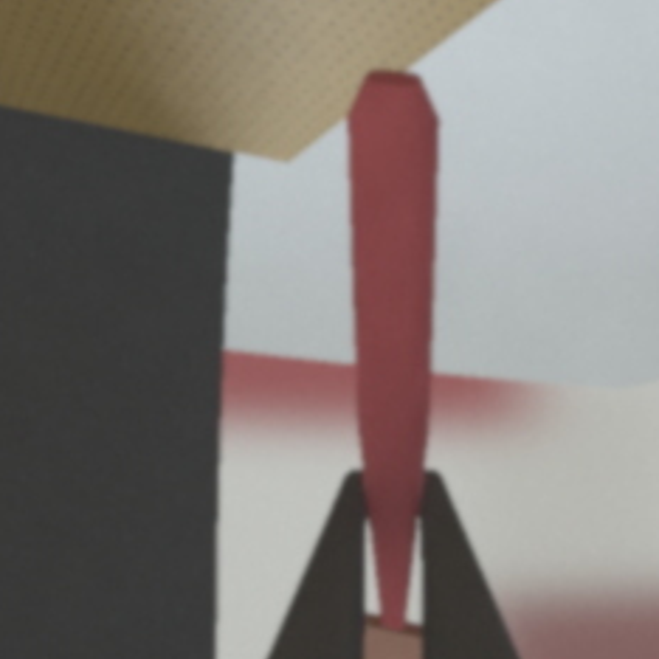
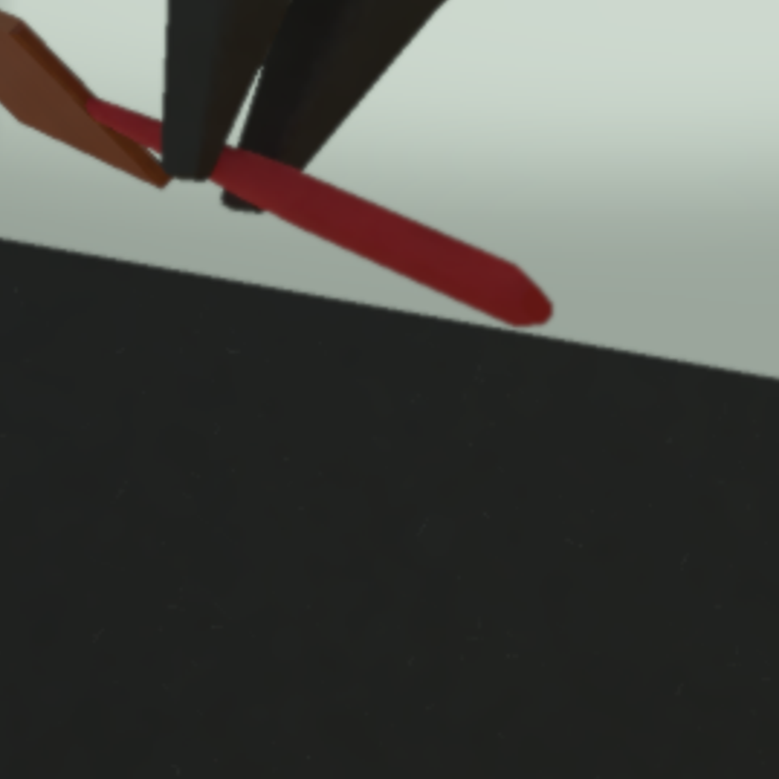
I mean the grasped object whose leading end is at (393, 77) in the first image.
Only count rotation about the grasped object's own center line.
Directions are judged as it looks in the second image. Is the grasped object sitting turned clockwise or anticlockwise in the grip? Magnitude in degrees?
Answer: 15° clockwise
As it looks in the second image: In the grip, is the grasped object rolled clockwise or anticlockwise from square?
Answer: Clockwise
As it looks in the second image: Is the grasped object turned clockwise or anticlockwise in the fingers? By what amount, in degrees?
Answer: 15° clockwise
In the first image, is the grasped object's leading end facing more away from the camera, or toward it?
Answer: Toward
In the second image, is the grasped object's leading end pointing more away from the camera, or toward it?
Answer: Toward
